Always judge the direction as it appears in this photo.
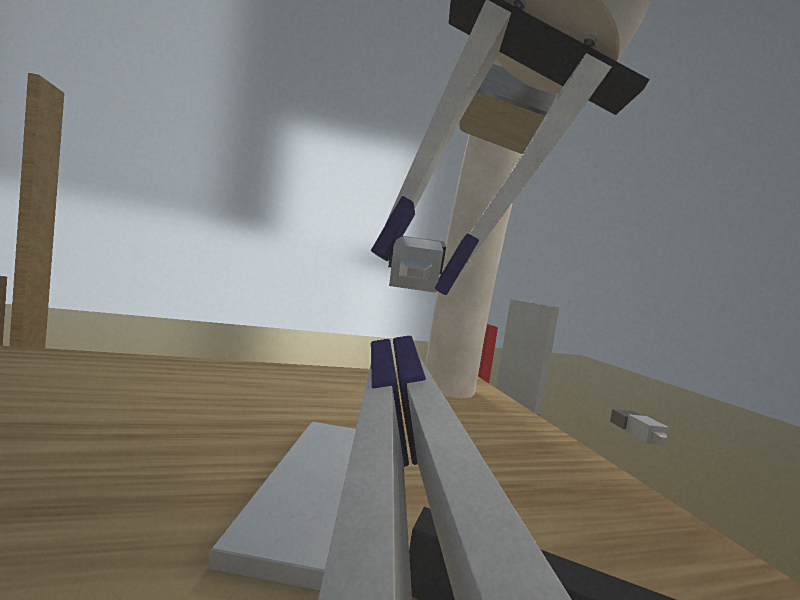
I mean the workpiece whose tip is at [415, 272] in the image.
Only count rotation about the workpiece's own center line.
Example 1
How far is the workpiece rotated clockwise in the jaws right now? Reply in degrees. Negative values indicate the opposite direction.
-21
